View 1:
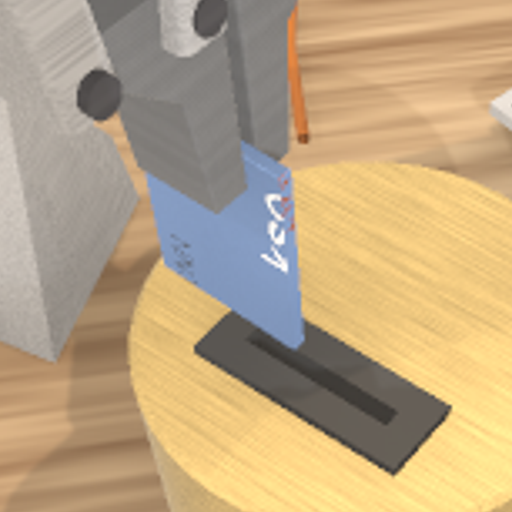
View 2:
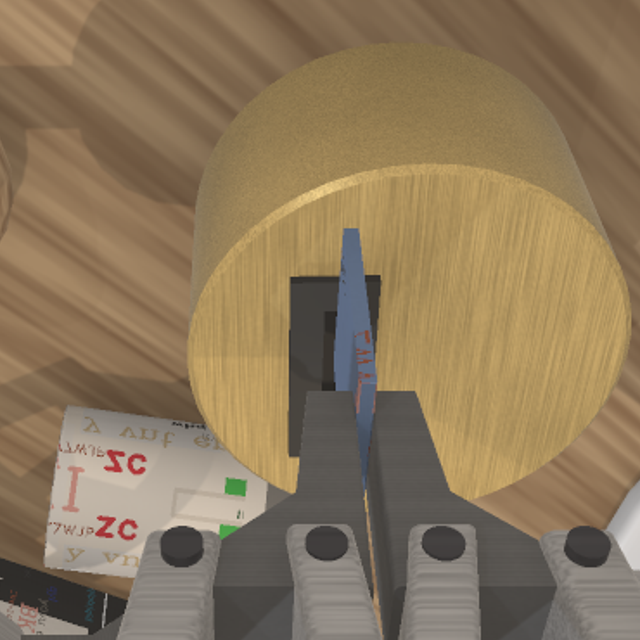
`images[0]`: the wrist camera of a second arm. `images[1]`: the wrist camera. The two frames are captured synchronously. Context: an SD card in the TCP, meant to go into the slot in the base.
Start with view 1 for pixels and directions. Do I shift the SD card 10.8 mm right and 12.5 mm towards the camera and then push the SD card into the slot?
Yes. It's already straight, so go ahead.

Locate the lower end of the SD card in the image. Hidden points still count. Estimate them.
(233, 303)

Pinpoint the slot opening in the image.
(320, 375)

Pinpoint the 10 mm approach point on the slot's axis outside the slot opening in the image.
(316, 327)

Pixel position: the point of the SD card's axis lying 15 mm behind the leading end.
(222, 228)

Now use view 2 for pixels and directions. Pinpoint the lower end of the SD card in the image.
(345, 297)

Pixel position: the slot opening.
(331, 375)

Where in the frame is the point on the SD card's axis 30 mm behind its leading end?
(359, 443)

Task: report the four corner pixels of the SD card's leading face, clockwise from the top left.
(343, 227), (358, 227), (347, 361), (333, 361)

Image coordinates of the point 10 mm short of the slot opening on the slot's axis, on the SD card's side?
(335, 418)

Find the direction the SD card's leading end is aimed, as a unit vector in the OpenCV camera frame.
[0.00, -0.71, 0.71]

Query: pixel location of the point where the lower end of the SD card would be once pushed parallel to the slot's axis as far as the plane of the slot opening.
(344, 288)

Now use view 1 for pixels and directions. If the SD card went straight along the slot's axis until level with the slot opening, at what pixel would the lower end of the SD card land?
(235, 314)

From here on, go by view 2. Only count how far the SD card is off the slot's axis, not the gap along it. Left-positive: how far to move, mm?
3.2 mm

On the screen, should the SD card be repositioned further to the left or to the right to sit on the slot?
It should be repositioned further to the left.
